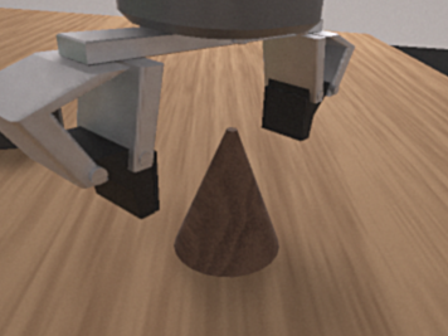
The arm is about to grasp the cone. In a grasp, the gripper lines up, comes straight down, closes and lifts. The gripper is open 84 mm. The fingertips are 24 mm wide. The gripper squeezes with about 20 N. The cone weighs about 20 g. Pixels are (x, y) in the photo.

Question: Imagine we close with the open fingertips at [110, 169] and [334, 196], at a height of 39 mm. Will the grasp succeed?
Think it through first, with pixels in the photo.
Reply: Way in: clear.
The fingers overlap it by 7 mm from their tips.
They meet a corner or a slope.
That's too steep for friction to hold.
Answer: No.
